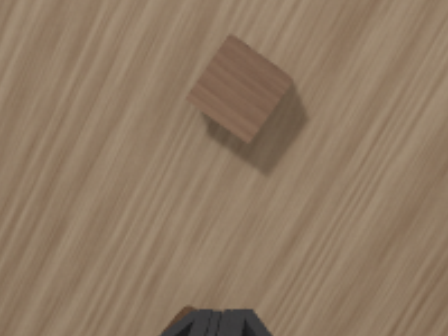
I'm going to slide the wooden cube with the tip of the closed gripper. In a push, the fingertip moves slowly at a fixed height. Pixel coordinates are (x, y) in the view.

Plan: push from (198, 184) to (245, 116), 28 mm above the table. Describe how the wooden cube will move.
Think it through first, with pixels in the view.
In the view, it goes mostly up.
The center of mass is at (241, 87).
The push's line passes right of the center of mass.
Pushing up, right of the center of mass, turns it counterclockwise.
Answer: It slides, and turns counterclockwise by about 25° (seen from above).
